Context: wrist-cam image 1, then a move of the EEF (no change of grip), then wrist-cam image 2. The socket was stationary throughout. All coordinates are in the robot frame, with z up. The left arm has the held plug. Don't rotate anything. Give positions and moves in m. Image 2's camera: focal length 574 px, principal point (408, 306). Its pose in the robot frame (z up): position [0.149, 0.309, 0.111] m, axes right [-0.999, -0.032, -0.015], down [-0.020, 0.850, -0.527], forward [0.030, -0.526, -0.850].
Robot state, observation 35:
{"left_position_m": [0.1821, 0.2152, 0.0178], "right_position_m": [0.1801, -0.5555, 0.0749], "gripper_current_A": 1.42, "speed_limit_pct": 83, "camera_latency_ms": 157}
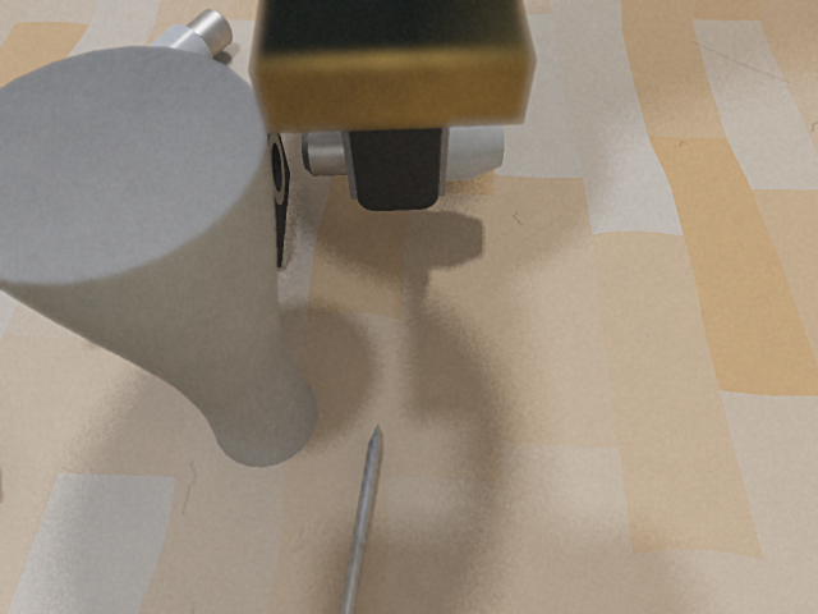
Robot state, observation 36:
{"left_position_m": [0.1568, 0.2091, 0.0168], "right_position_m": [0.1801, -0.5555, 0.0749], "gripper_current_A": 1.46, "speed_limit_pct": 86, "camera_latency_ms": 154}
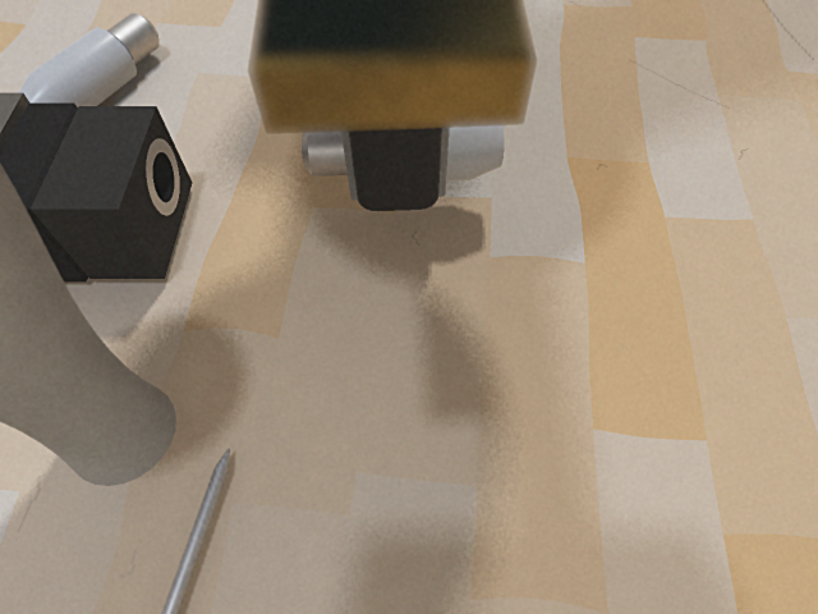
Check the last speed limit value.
86%

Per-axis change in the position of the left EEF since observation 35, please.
[-0.0253, -0.0061, -0.0010]
